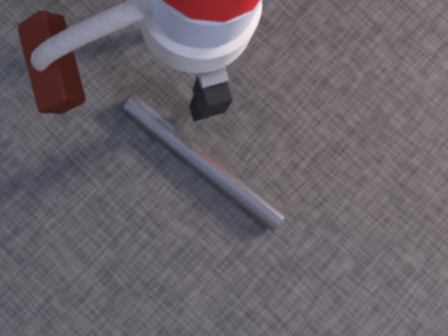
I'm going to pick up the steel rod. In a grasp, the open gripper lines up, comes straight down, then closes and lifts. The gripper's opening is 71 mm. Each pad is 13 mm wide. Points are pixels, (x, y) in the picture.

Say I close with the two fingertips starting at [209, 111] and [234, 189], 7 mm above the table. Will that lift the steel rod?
No
